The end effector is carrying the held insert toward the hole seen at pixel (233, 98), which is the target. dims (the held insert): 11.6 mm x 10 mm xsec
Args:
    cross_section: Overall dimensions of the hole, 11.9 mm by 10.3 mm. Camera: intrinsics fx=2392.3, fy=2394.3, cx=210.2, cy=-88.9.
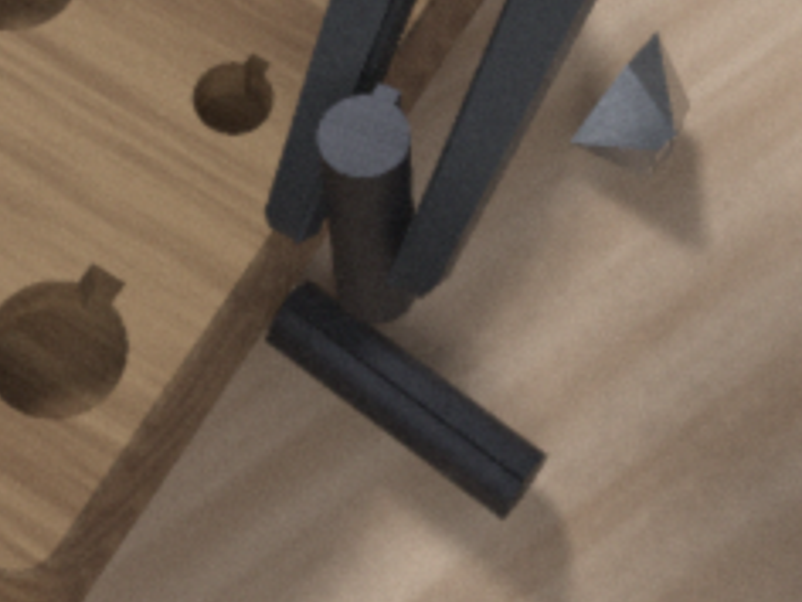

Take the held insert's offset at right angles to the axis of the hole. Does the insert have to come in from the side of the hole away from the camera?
No
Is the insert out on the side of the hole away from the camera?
No
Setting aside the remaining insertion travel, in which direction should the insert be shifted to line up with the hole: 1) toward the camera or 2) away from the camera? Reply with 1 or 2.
2
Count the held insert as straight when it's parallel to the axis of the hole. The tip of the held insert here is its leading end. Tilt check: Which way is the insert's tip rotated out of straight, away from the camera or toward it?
The tip is rotated 3.4° toward the camera.
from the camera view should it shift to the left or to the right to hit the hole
to the left
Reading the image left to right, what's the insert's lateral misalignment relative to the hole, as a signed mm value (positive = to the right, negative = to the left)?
+19.1 mm
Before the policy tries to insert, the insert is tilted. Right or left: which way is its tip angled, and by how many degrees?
Right, 5.2 degrees
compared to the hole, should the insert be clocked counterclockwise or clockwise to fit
clockwise
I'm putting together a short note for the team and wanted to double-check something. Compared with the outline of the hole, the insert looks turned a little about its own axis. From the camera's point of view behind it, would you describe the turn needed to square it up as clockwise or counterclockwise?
Clockwise
